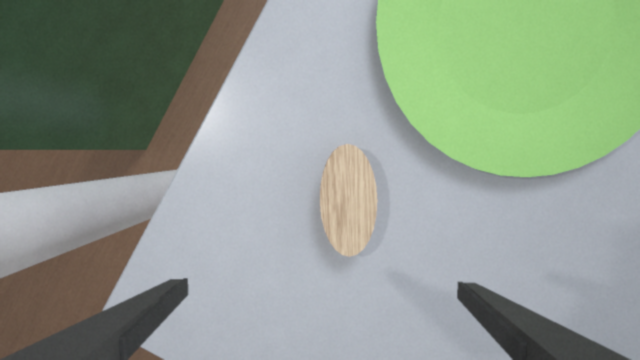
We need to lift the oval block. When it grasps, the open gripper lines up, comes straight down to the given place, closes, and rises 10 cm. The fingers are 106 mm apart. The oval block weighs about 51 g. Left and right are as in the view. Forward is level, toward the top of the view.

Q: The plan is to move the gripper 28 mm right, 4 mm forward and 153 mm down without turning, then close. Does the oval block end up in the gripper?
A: Yes

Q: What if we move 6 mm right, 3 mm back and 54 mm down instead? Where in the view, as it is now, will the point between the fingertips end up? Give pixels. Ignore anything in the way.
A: (333, 250)

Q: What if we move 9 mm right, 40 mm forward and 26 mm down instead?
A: (342, 180)

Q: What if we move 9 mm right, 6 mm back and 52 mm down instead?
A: (338, 257)
